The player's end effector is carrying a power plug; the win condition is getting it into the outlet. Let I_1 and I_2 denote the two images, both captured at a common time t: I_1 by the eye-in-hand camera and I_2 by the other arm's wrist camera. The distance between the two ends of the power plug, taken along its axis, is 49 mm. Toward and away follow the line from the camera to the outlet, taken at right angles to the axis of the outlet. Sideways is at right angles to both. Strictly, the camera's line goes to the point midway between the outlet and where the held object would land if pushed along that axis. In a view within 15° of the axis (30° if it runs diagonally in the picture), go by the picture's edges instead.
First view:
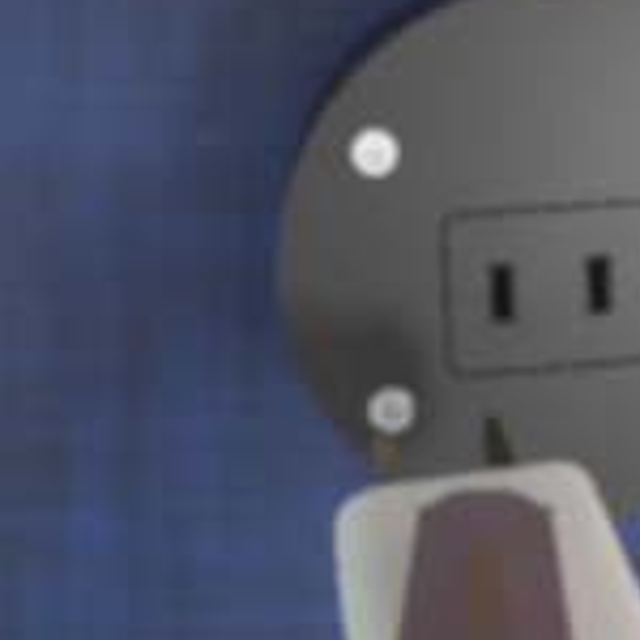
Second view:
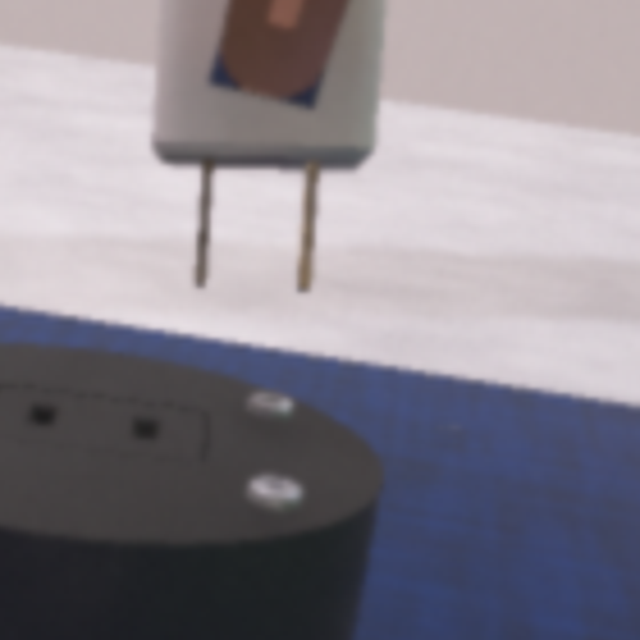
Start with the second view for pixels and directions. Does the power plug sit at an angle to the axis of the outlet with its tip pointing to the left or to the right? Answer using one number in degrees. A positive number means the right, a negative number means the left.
4

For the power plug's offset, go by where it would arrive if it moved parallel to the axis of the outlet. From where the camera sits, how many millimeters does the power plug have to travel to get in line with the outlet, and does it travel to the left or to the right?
16.8 mm, to the left

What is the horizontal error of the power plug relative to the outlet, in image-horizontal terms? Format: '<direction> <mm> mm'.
right 16.8 mm

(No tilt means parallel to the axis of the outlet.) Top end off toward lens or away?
away

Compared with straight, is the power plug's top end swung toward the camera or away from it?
The top end is swung away from the camera.

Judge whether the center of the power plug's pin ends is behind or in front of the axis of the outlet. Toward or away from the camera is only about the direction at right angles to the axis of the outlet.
behind

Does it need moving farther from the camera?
No.
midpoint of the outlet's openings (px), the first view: (550,289)
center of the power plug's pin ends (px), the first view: (437,442)
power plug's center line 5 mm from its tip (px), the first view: (445,470)
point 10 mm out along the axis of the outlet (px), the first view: (566,313)
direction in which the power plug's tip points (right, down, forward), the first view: [-0.20, -0.45, 0.87]
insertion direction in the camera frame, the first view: [-0.12, -0.23, 0.97]
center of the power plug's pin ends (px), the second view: (251,289)
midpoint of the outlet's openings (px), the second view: (94,421)
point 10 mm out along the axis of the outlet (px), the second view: (104,342)
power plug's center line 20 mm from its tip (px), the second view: (262,127)
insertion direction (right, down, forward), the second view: [-0.08, 0.94, 0.33]
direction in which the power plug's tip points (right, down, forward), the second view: [-0.05, 1.00, 0.08]
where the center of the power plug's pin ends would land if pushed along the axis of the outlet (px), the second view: (232,410)
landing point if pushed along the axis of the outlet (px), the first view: (426,391)
